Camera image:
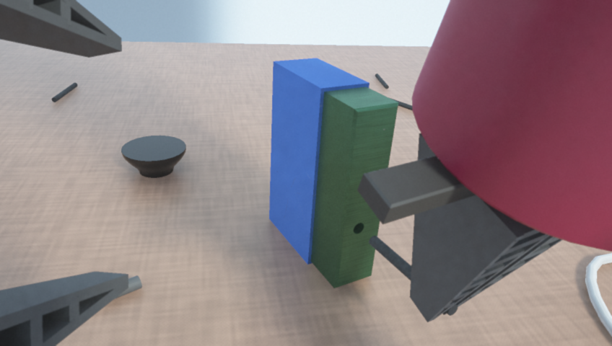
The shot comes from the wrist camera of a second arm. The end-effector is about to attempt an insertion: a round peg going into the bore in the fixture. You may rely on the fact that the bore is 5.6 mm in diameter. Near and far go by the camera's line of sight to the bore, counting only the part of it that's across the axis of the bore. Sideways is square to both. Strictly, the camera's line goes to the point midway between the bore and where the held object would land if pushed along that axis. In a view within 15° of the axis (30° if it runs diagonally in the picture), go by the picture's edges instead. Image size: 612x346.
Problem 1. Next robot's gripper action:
It's lined up and straight, so push it straight in.
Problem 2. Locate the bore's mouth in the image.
[358, 228]
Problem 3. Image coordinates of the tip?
[373, 240]
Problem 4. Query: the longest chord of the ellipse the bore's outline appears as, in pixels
13 px
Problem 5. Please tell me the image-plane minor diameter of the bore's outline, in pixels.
8 px
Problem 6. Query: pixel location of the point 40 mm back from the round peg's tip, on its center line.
[441, 300]
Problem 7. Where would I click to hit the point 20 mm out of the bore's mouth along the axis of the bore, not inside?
[387, 254]
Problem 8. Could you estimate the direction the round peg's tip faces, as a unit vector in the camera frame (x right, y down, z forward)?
[-0.48, -0.42, 0.77]
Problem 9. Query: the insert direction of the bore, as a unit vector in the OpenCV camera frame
[-0.48, -0.43, 0.76]
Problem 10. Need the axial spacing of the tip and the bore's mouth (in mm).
10.6 mm
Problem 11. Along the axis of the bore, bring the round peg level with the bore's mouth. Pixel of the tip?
[358, 227]
